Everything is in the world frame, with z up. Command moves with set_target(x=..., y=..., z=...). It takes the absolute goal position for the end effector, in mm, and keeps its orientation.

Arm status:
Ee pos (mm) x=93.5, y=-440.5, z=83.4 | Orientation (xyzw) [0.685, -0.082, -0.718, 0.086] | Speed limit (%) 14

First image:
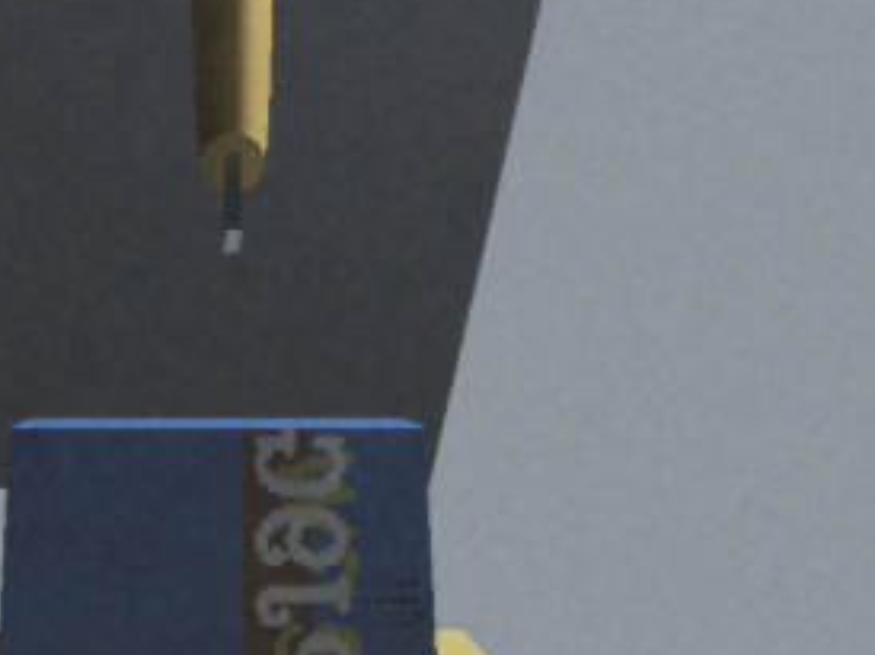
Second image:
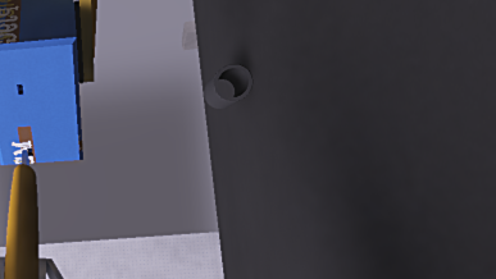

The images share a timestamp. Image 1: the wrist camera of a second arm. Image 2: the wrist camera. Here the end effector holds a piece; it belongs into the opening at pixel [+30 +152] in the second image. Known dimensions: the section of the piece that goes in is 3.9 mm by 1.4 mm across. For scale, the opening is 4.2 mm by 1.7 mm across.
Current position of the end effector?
x=93.5, y=-440.5, z=83.4
